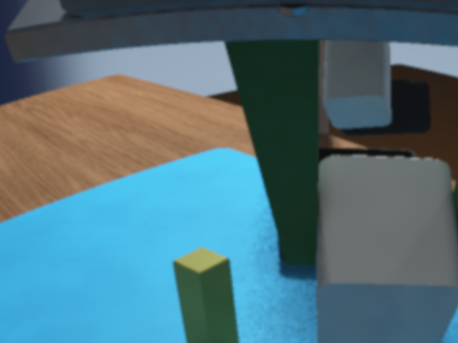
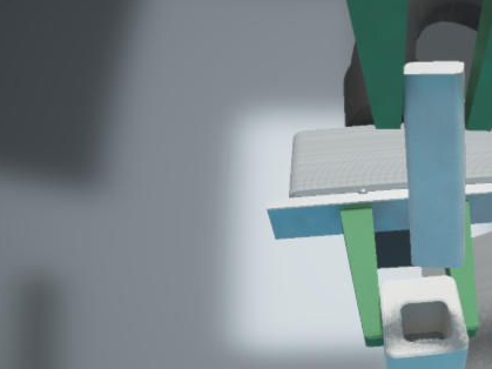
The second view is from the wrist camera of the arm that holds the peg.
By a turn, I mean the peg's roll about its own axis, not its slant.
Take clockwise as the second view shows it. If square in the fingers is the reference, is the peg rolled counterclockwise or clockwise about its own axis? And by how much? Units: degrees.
10 degrees clockwise
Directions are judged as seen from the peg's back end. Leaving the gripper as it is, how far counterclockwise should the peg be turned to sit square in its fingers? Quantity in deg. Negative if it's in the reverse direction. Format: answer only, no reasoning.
+10
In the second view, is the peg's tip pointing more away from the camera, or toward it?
away
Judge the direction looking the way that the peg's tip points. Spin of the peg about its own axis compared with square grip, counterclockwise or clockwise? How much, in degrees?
10 degrees clockwise
